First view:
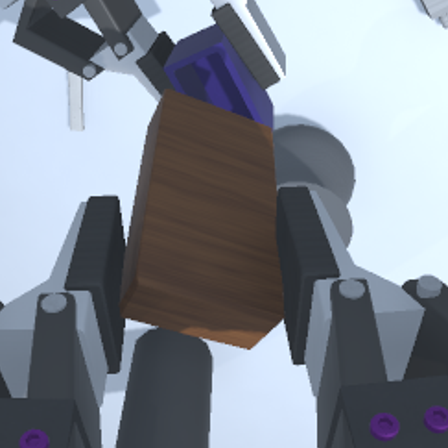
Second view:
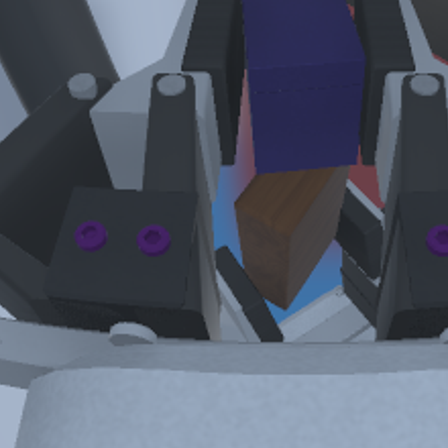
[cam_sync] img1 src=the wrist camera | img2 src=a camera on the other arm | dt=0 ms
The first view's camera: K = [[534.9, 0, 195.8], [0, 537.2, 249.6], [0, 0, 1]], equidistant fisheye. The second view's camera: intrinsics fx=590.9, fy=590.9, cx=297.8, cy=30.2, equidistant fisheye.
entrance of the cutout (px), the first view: [219, 105]
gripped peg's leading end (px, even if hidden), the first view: [209, 125]
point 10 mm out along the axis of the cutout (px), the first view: [216, 118]
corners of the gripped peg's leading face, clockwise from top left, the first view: [168, 89], [268, 127], [247, 158], [151, 124]
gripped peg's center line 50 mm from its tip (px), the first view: [202, 255]
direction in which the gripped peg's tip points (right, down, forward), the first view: [0.05, -0.78, 0.63]
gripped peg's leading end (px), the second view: [297, 167]
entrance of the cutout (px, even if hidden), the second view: [295, 106]
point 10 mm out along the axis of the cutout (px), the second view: [295, 135]
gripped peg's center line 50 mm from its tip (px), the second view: [293, 242]
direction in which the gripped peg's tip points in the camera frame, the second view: [0.03, -0.68, -0.73]
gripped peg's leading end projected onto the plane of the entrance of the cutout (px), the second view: [297, 113]
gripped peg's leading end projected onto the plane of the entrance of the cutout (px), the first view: [216, 99]
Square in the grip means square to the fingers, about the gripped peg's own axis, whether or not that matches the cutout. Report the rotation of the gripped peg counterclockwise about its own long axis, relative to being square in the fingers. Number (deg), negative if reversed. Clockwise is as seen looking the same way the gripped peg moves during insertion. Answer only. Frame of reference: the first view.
-25
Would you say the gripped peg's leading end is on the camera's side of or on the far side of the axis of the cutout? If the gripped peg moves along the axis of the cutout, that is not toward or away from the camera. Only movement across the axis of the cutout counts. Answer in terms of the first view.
camera's side
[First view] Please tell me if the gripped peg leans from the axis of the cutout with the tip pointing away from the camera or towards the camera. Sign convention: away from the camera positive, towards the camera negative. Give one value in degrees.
-9
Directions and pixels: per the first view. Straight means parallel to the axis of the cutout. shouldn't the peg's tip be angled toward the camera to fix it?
no
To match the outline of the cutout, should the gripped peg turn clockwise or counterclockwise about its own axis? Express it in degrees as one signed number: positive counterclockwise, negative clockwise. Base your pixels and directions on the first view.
-38
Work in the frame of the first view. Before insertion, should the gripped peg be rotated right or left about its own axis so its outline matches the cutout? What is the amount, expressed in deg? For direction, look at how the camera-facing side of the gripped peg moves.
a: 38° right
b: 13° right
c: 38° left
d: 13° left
a
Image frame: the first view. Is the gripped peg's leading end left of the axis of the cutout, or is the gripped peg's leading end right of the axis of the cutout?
left
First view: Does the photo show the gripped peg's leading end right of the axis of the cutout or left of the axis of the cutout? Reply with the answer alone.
left
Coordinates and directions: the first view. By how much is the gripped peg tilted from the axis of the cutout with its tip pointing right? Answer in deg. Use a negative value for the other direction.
-7
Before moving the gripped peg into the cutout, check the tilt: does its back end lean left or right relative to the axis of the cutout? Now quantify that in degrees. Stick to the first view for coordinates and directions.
right, 7°
